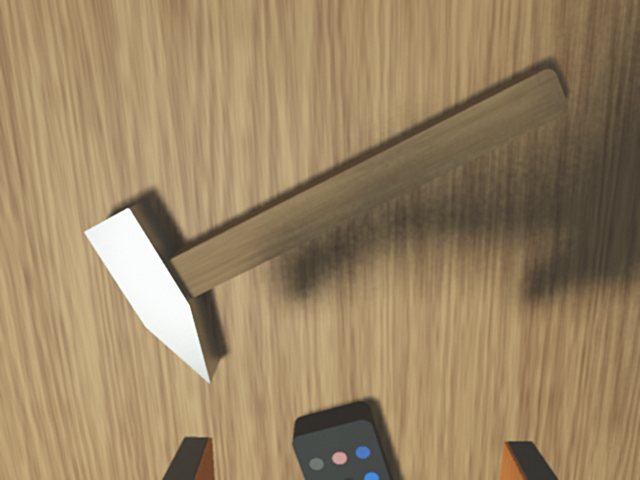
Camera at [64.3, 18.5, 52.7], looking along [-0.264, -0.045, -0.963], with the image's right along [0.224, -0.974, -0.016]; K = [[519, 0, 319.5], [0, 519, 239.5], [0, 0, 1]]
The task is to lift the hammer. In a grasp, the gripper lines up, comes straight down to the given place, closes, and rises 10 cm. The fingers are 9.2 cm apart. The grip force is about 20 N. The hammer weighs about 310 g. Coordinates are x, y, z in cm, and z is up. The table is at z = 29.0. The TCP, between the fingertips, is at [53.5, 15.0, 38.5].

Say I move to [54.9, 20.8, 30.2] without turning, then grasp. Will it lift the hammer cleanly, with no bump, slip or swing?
No.
